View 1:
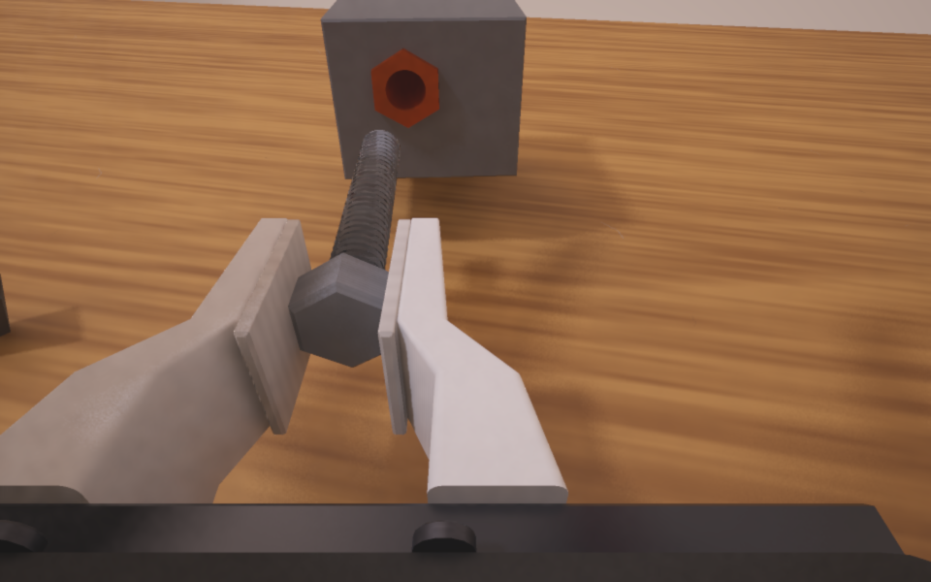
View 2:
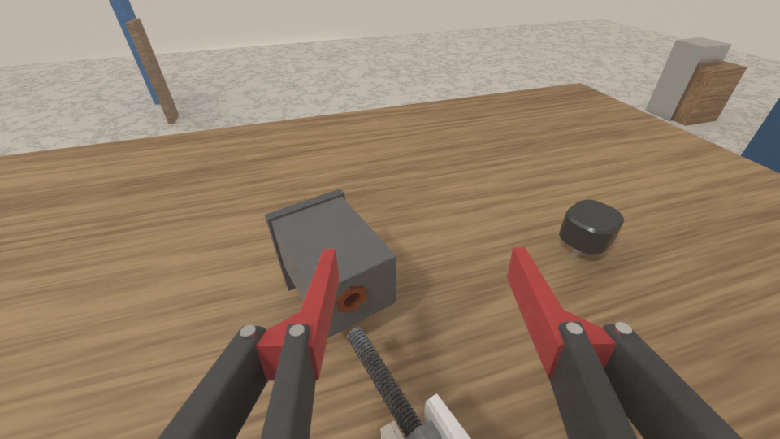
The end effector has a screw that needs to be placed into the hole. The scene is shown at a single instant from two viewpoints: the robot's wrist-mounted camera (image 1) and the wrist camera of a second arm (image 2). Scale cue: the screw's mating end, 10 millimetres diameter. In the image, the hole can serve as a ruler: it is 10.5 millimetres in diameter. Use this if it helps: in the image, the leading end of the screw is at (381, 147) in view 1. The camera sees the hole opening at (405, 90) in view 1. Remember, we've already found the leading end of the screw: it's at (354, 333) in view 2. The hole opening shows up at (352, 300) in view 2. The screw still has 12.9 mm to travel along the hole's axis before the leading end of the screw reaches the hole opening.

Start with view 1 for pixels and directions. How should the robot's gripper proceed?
Move the screw 3.6 mm right and 11.3 mm closer to the camera. Then guide it straight in.
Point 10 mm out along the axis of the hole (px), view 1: (404, 103)
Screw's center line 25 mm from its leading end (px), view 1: (371, 195)
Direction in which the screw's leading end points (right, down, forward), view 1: [-0.04, -0.63, 0.78]
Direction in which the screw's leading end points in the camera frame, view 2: [-0.54, -0.54, 0.65]
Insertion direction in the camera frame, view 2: [-0.54, -0.52, 0.66]
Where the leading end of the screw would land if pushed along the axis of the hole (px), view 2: (344, 316)
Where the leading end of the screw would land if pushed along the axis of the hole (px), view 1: (385, 129)
